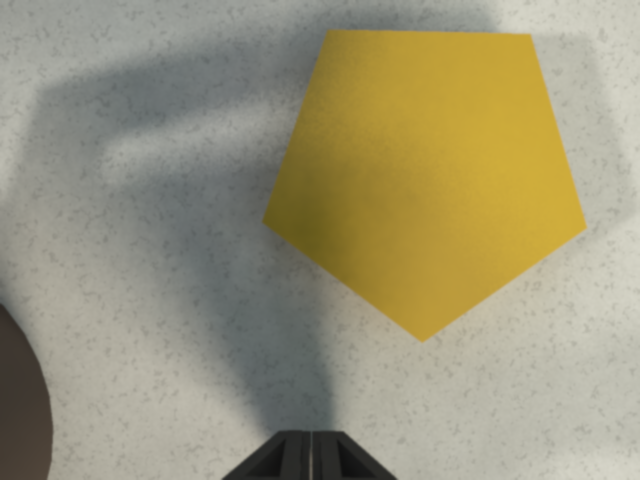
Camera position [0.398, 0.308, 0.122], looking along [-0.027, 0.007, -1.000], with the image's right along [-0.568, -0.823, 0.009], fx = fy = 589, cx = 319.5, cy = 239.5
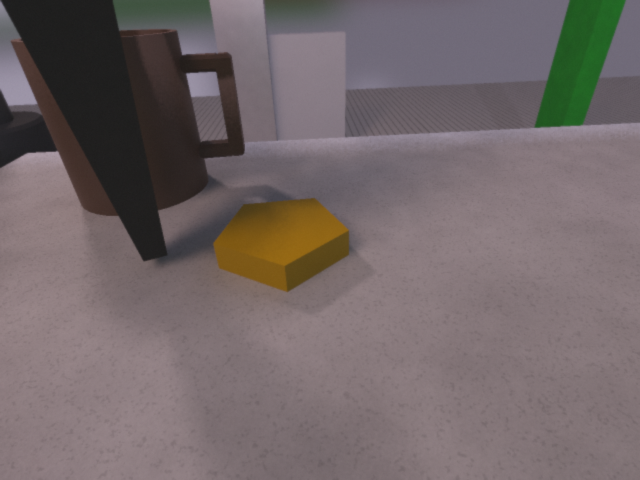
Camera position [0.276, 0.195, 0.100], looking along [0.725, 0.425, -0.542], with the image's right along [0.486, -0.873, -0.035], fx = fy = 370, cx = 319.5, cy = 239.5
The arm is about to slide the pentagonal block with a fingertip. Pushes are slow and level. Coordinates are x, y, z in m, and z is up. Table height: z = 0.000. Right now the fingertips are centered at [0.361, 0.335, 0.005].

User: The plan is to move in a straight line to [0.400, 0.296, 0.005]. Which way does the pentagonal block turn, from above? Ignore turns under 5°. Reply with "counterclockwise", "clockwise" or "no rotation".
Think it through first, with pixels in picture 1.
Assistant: The push goes from [311, 456] to [359, 181].
In picture 1, it goes mostly up.
The center of mass is at [419, 175].
The push's line passes left of the center of mass.
Pushing up, left of the center of mass, turns it clockwise.
Answer: clockwise

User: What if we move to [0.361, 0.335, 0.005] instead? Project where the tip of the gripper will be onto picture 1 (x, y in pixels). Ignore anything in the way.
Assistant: [311, 456]
